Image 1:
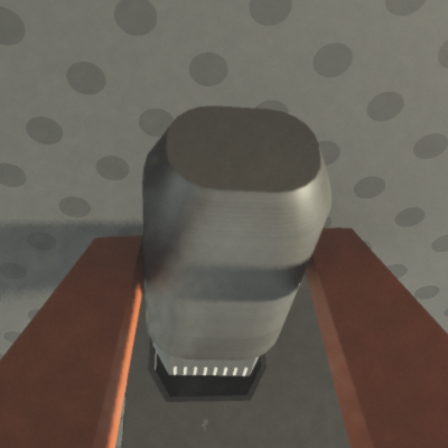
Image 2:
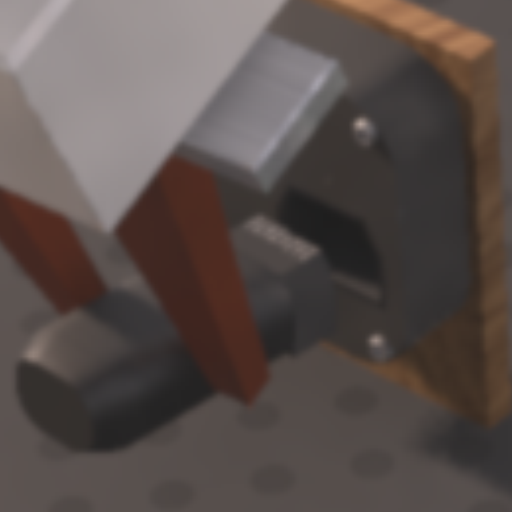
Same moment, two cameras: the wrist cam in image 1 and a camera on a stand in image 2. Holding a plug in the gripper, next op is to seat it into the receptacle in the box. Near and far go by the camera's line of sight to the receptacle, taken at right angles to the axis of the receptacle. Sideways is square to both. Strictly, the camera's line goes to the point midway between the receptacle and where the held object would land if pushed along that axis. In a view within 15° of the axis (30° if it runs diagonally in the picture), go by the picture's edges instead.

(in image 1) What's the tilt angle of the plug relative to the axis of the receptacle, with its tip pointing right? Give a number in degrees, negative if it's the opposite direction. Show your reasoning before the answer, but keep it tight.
Tip at [208, 339]
50 mm back along its center line: [242, 158]
If it were straight, that would be at [210, 139]
The difference has a component of 31.2 px right
At about 8.11 px/mm, that's 31.2 / 8.11 = 3.8 mm
Its rear end leans asin(3.8 / 50) = 4° that way, so its tip points left
=> -4

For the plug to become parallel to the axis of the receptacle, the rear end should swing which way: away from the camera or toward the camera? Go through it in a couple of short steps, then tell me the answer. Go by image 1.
If it were straight, the plug would be seen about 29° from end-on
It's seen about 26° from end-on
Its rear end leans 29 - 26 = 3° toward the camera, so its tip points away from the camera
=> away

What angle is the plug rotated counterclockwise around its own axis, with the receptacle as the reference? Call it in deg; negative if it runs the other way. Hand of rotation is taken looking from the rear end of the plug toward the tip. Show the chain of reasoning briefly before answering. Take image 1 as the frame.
Across its tip, its midline runs from [153, 338] to [263, 340]
Matched to the receptacle, that would run from [153, 338] to [263, 340]
So it's rolled about 0°
=> 0

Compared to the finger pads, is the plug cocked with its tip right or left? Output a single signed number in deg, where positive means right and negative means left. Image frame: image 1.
-7
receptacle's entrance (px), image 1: [207, 361]
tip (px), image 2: [292, 269]
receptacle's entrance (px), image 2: [328, 242]
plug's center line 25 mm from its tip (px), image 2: [180, 333]
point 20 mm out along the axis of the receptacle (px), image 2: [248, 302]
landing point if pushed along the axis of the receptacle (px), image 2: [328, 242]
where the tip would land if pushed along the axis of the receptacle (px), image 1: [208, 361]

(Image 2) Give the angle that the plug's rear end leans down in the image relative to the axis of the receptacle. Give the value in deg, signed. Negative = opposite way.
-6
